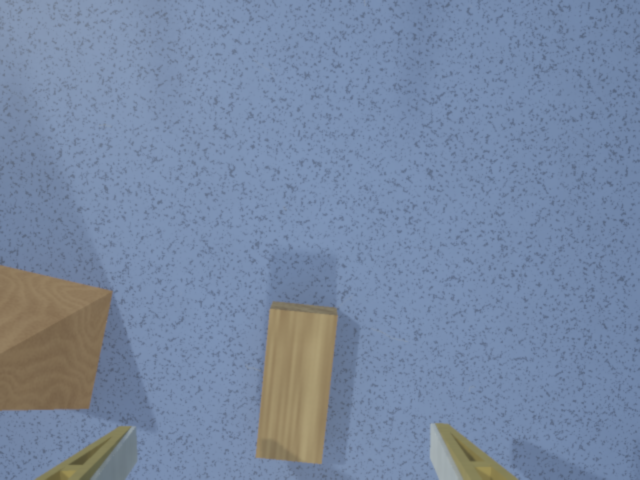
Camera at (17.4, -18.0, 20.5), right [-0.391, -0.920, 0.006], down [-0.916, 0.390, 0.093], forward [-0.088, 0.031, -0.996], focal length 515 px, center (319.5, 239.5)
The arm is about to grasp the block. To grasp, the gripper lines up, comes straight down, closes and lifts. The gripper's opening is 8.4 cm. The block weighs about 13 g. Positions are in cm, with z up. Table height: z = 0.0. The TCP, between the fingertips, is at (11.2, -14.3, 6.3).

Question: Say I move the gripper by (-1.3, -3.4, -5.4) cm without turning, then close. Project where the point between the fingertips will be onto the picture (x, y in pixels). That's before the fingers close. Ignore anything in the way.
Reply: (385, 373)

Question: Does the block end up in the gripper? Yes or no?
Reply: No

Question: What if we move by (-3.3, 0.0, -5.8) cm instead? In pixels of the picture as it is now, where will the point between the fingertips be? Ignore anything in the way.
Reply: (326, 445)
